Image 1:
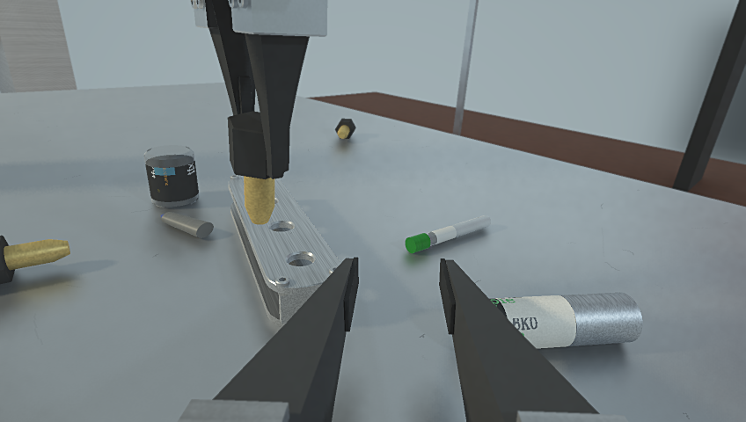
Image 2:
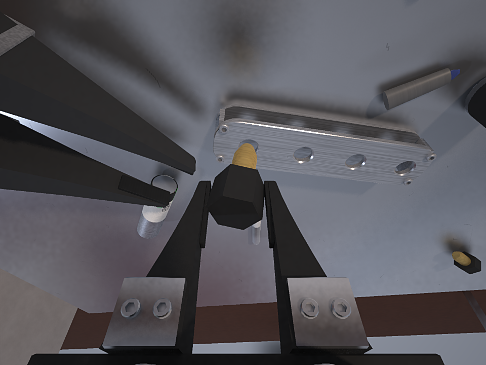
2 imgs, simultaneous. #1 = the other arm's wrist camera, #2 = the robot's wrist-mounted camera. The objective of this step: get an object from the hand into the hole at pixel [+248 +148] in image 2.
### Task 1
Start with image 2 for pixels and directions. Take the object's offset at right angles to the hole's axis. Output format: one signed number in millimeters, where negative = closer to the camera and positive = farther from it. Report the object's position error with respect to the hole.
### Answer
-18.4
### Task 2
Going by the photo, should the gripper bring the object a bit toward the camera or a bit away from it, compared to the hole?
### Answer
A bit away from the camera, 18.4 mm.
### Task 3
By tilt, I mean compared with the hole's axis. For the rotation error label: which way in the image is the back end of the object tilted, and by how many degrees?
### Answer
Left, 8°
